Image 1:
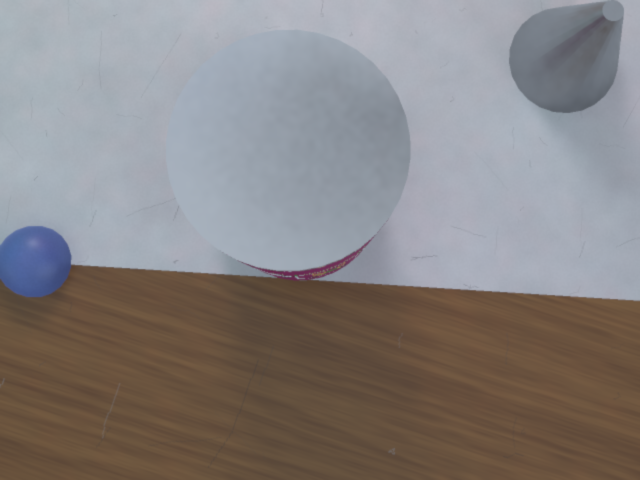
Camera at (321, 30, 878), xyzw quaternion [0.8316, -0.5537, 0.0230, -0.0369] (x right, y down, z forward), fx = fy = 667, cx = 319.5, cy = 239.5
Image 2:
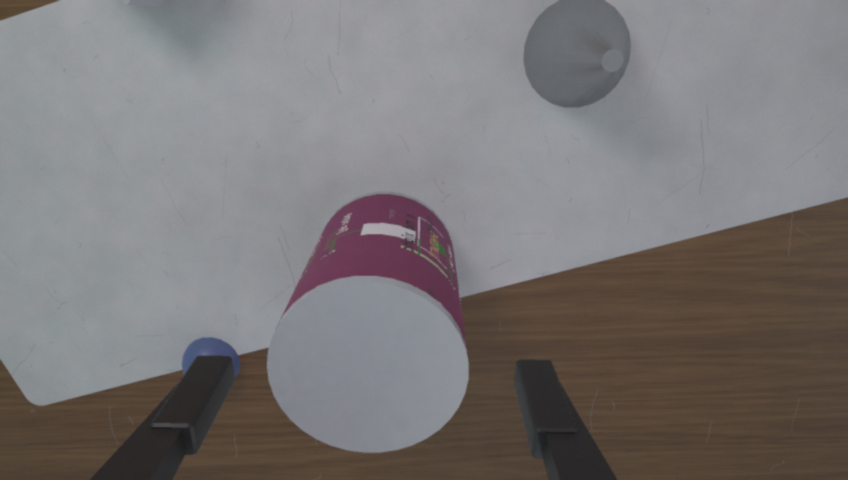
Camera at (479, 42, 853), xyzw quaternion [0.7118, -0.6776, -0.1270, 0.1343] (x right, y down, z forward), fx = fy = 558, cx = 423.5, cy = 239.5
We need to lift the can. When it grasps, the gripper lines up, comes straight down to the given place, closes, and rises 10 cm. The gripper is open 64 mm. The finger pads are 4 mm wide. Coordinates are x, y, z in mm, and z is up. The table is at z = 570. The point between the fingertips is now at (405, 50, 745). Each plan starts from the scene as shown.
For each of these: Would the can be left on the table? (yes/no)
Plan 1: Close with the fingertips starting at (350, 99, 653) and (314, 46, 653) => yes
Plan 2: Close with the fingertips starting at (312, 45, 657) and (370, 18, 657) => yes
